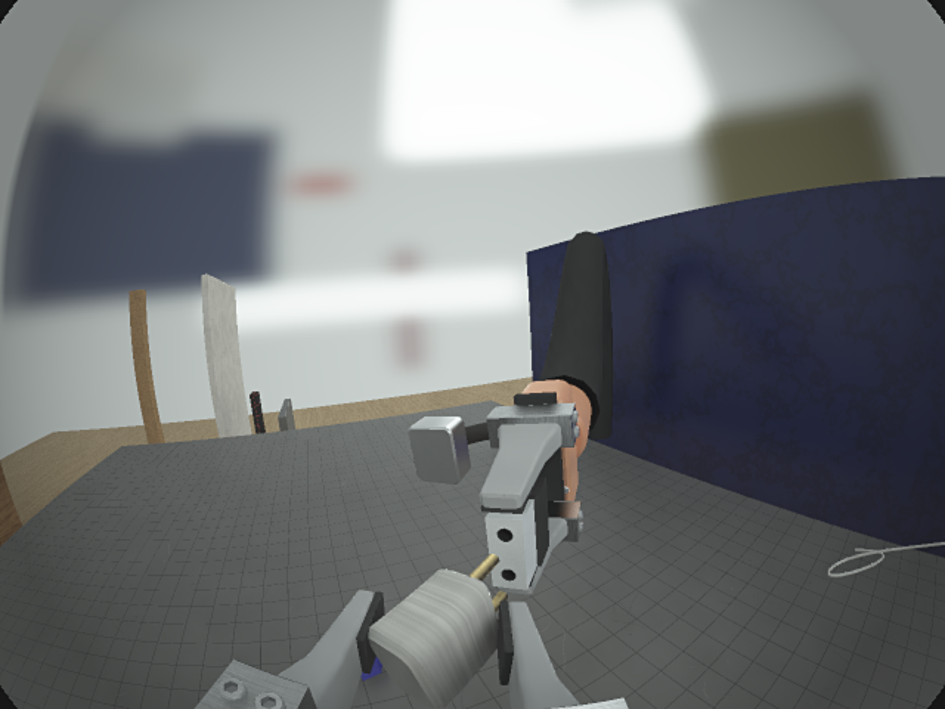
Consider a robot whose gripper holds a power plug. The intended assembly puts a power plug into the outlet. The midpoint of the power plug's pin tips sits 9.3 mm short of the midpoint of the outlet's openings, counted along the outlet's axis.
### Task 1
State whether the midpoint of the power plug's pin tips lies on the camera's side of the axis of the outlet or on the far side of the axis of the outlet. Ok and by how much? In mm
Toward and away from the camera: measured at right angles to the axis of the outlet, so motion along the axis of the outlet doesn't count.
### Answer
2.9 mm to the far side
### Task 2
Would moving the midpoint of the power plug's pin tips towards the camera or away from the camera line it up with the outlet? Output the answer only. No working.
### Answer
towards
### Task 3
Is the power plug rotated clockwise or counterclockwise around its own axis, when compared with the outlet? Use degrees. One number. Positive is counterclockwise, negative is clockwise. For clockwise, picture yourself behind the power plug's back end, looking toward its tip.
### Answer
+3
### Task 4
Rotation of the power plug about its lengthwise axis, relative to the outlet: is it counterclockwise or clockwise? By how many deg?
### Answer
3 deg counterclockwise
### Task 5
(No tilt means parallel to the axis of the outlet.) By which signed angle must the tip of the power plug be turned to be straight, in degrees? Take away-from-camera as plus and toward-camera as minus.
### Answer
+12°
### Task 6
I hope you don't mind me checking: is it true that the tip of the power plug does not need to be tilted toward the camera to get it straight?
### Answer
Yes
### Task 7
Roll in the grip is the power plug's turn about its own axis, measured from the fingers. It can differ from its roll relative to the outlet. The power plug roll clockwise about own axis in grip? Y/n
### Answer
no
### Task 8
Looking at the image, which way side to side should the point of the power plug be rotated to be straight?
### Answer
Left
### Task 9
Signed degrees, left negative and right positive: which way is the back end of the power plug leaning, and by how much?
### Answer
-10°
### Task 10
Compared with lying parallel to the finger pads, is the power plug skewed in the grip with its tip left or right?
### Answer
right
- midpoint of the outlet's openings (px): (506, 555)
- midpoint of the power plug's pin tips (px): (499, 576)
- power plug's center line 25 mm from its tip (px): (457, 622)
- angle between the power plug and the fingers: 37 deg
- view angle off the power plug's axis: 55 deg
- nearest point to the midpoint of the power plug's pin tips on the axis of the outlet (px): (498, 570)
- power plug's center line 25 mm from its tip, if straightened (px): (473, 622)
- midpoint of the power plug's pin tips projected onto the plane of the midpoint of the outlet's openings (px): (507, 562)
